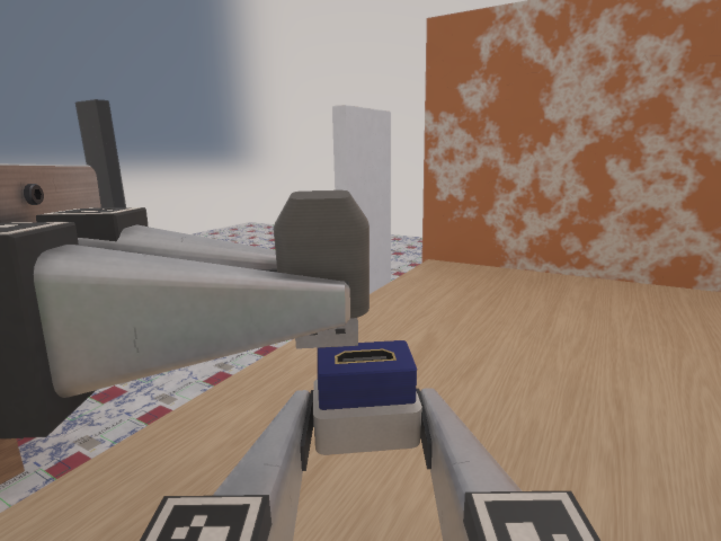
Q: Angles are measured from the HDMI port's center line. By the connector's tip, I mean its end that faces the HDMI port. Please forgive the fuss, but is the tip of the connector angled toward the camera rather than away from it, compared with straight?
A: No
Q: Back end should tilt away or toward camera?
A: away
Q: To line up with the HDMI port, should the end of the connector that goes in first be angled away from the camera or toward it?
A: toward
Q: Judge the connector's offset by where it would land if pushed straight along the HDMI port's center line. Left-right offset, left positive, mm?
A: 9 mm
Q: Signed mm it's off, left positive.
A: 9 mm
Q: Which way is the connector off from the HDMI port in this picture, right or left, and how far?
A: Left, 9 mm
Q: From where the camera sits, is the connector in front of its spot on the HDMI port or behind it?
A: in front
